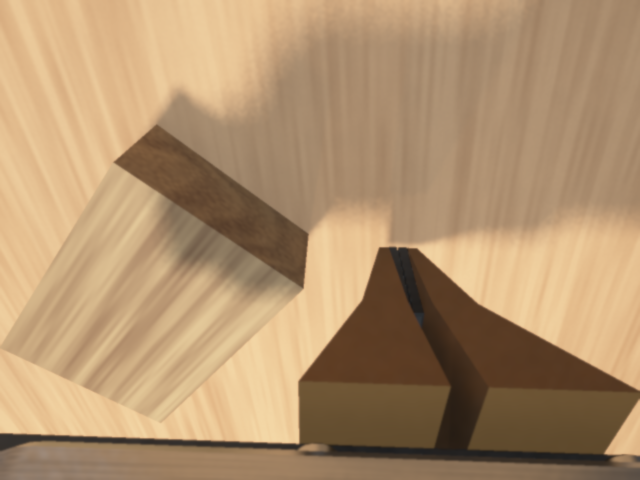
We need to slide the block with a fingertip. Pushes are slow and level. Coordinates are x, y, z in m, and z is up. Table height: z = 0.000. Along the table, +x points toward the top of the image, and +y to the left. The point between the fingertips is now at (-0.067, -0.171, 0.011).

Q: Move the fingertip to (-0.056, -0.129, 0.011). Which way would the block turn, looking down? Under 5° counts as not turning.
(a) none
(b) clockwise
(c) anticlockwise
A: c

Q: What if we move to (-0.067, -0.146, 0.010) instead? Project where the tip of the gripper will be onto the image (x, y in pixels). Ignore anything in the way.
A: (291, 260)

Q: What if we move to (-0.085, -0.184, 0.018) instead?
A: (444, 338)

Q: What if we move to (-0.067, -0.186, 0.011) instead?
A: (461, 266)
